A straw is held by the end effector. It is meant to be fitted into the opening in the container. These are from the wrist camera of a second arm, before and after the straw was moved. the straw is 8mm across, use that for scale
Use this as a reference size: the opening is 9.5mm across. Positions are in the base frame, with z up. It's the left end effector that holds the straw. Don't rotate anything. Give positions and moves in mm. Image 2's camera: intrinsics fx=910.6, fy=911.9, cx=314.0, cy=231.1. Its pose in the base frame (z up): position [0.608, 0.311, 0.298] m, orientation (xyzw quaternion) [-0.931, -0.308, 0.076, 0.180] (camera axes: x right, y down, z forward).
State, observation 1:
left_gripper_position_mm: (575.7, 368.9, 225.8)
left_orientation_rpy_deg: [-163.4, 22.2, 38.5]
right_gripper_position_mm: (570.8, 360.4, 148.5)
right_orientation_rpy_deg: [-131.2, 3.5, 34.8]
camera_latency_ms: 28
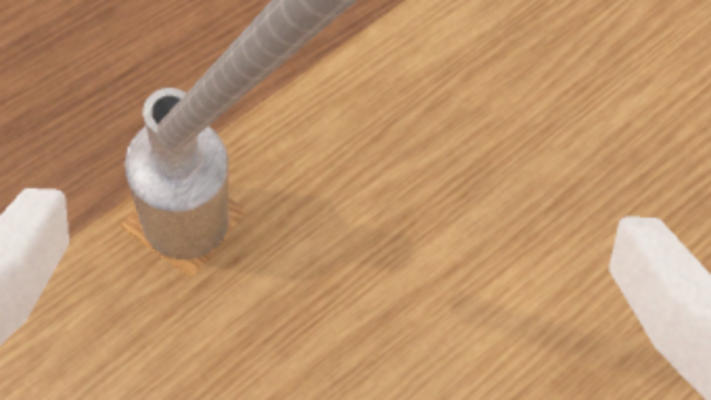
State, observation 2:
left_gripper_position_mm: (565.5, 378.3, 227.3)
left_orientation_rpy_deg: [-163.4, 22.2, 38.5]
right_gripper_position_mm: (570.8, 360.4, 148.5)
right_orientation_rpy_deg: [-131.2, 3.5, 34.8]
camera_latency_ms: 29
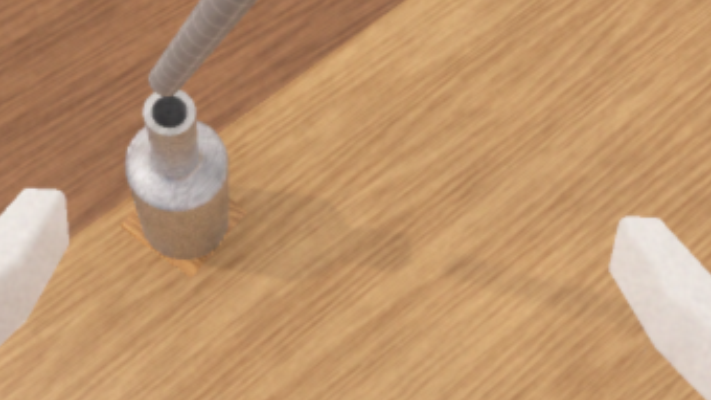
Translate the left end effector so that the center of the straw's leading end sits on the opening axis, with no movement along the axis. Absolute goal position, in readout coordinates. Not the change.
(564.3, 379.2, 227.5)
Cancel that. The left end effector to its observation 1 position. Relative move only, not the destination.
(10.2, -9.4, -1.5)
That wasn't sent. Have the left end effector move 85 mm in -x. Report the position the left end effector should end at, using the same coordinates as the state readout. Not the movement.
(480.5, 378.3, 227.3)
